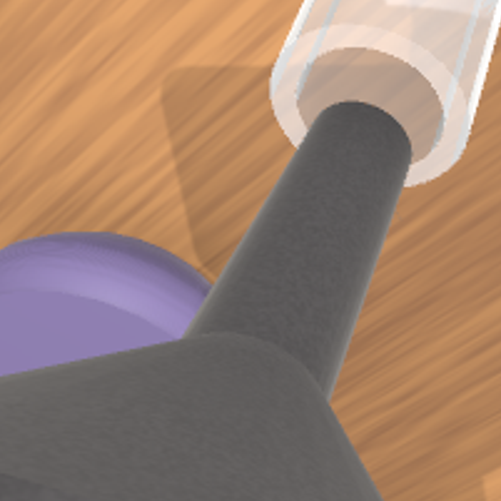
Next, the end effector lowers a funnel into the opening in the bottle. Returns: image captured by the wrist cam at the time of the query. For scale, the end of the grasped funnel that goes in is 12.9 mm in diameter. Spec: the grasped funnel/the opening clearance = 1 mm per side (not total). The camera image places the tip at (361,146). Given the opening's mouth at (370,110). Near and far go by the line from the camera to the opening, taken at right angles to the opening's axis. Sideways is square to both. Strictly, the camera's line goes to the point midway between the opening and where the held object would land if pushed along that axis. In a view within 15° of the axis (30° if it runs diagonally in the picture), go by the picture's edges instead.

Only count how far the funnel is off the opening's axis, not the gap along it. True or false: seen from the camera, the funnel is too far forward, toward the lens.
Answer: False
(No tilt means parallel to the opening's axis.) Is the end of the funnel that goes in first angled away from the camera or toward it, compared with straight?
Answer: away
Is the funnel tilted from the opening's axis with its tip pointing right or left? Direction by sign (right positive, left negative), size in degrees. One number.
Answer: 3
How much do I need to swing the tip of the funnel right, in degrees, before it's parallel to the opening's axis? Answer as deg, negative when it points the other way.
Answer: -3
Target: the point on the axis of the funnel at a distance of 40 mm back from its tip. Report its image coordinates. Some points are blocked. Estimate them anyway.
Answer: (232,420)
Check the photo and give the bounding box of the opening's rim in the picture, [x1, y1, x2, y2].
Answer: [295, 47, 444, 168]
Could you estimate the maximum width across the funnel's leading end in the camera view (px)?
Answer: 106 px
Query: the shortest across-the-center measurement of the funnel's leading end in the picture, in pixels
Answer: 83 px
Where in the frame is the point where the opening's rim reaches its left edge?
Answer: (297,82)
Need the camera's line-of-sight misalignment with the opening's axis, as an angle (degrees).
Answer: 40 degrees
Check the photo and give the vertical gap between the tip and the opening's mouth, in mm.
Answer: 1.6 mm
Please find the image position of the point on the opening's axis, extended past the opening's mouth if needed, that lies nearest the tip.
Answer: (366,120)
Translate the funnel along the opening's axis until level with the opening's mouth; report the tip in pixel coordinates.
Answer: (364,136)
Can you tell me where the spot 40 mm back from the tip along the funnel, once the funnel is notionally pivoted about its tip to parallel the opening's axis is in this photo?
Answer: (247,460)
